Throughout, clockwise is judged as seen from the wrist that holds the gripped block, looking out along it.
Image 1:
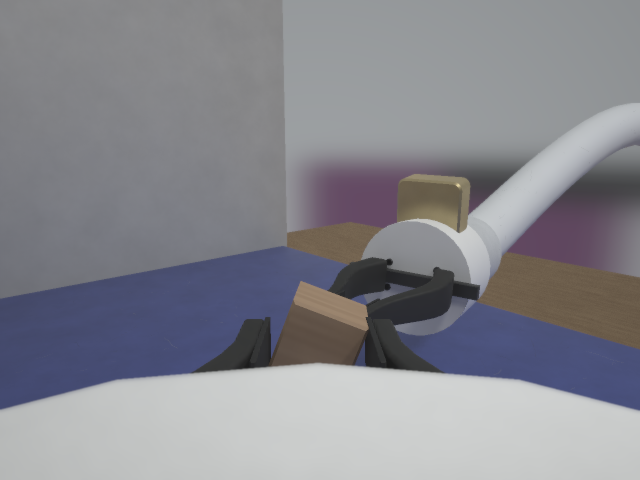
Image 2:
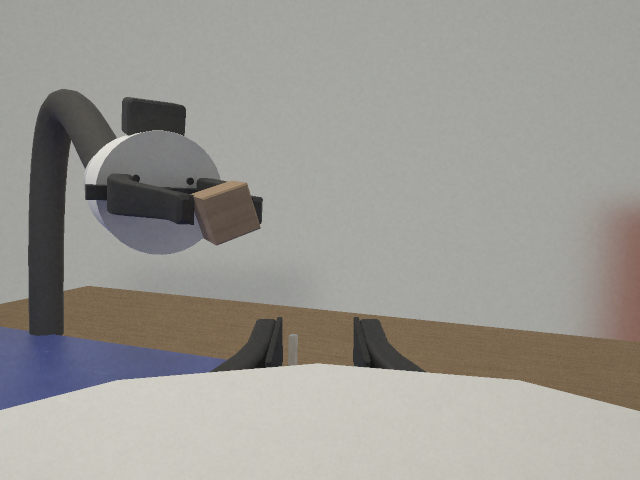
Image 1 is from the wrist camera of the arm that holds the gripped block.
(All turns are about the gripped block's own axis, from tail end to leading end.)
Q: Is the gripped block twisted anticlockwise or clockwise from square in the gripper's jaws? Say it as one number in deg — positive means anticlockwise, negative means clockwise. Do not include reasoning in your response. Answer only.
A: -21
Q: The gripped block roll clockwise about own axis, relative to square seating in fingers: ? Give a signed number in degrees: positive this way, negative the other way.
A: 21
